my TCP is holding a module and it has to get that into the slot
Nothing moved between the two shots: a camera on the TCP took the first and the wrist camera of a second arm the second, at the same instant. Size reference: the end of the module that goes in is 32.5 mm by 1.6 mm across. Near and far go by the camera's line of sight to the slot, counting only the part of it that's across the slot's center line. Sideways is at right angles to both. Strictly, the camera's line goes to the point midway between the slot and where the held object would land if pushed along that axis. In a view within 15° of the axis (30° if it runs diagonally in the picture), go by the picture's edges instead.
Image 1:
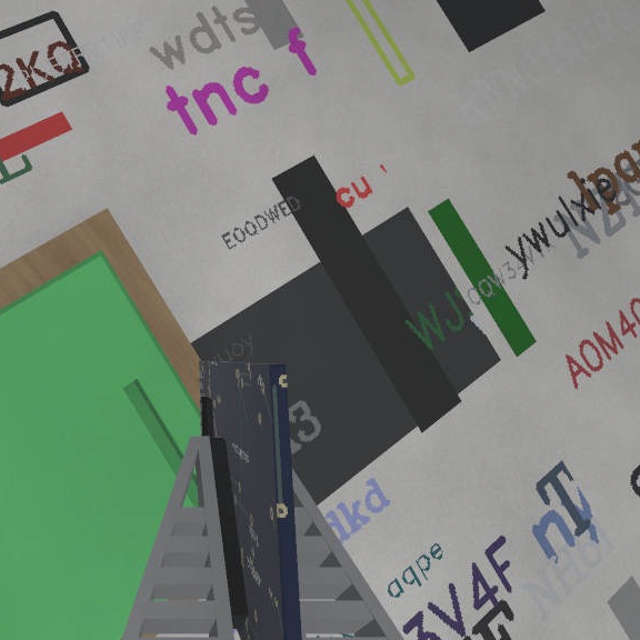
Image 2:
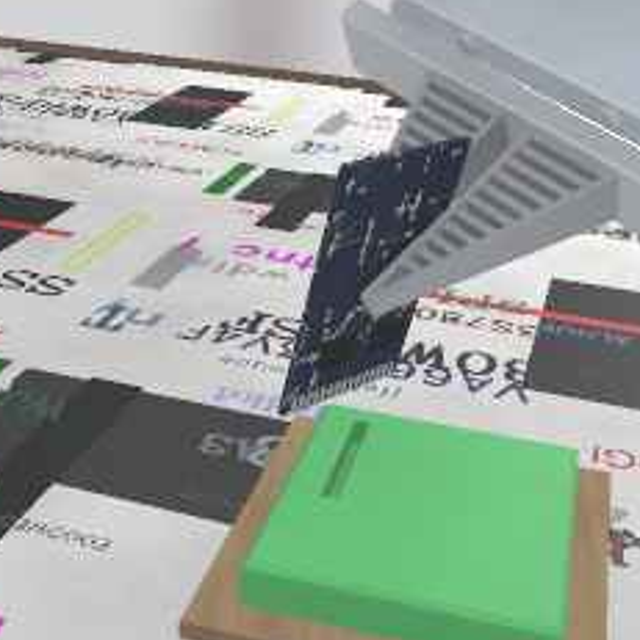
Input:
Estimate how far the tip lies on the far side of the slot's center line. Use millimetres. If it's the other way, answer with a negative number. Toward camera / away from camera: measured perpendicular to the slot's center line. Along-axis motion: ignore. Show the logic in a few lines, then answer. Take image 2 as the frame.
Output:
Image 2: tip at (337, 392), slot at (346, 456)
Image 1: tip at (205, 450), slot at (172, 453)
Let g be the gap along the axis, d the offset away from image 2's camera, and s the offset to the right in image 2
s ≈ -3.3 mm
In image 2 it looks 12.8 mm out along the axis: 0.87 g + 0.5 d = 12.8
In image 1 it looks 4.9 mm out along the axis: 0.33 g + 0.9 d - 0.27 s = 4.9
Solving: g = 15.4 mm, d = -1.2 mm
So: -1.2
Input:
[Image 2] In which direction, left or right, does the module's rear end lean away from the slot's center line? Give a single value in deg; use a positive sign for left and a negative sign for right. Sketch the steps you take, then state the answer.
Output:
Tip at (337, 392)
50 mm back along its center line: (403, 172)
If it were straight, that would be at (363, 151)
The difference has a component of 41.2 px right
At about 5.59 px/mm, that's 41.2 / 5.59 = 7.4 mm
Its rear end leans asin(7.4 / 50) = 9° that way, so its tip points left
So: -9
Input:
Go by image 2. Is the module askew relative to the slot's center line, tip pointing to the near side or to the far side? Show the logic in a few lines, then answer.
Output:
If it were straight, the module would be seen about 63° from end-on
It's seen about 55° from end-on
Its rear end leans 63 - 55 = 8° to the near side, so its tip points to the far side
So: far side
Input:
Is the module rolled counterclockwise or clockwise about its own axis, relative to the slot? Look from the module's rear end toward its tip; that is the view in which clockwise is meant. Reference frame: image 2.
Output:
clockwise
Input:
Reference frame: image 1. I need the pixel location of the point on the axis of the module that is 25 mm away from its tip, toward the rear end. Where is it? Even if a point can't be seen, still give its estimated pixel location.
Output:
(229, 479)
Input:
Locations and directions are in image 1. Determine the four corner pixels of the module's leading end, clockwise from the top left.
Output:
(198, 361), (207, 361), (212, 546), (203, 546)
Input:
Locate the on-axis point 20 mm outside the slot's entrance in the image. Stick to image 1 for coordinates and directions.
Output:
(205, 473)
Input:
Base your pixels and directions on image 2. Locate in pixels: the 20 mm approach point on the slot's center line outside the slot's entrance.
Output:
(356, 372)
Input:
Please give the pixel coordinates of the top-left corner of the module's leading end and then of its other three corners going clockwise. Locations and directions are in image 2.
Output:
(277, 413), (389, 369), (394, 373), (282, 417)
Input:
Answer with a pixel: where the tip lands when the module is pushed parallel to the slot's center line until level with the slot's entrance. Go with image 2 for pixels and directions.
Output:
(331, 456)
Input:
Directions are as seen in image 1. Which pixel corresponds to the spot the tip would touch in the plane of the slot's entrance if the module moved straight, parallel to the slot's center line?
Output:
(180, 437)
